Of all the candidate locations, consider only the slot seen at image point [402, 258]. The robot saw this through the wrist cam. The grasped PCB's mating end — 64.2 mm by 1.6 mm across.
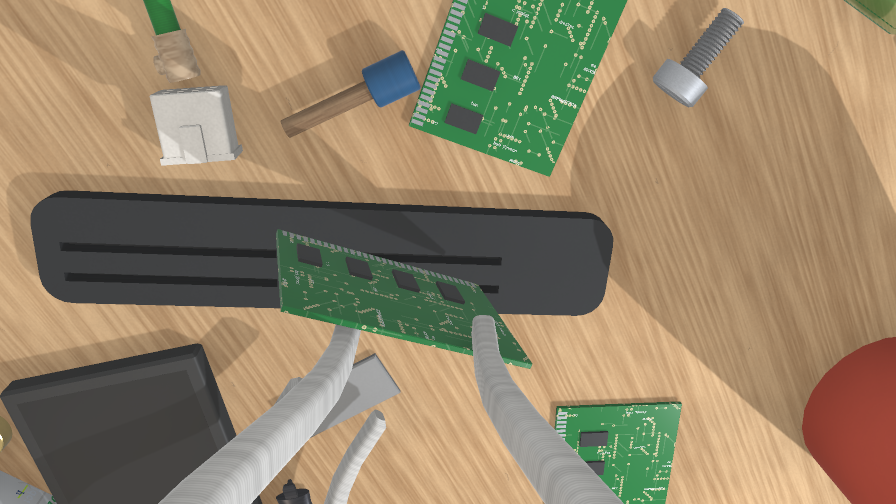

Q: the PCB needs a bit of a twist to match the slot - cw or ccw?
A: ccw

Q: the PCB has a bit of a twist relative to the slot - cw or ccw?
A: cw

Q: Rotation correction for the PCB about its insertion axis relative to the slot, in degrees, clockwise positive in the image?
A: -18

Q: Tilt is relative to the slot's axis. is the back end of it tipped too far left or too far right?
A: right

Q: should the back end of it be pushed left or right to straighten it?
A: left

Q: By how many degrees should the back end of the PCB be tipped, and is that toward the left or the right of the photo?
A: 10°, toward the left.

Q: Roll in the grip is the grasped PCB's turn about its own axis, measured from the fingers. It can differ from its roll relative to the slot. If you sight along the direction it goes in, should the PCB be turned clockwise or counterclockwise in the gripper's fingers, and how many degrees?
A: Counterclockwise, 18 degrees

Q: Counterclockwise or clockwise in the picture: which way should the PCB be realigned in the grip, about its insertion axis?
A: counterclockwise

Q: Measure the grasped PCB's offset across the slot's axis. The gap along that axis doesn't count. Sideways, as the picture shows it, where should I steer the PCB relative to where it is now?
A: Further right

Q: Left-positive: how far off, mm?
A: 6.2 mm

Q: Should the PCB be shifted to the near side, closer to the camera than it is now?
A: No
